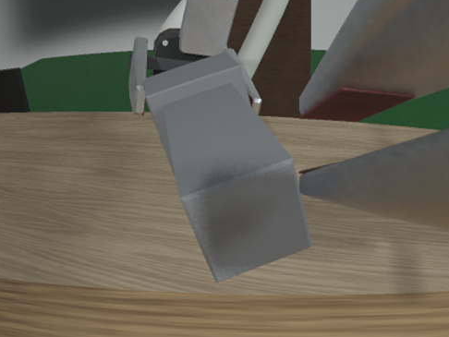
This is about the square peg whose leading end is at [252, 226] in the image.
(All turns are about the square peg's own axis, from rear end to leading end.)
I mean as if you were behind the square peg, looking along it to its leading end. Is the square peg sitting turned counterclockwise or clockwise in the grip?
Clockwise
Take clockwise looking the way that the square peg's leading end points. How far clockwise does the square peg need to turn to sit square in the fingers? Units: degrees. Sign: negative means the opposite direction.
-26
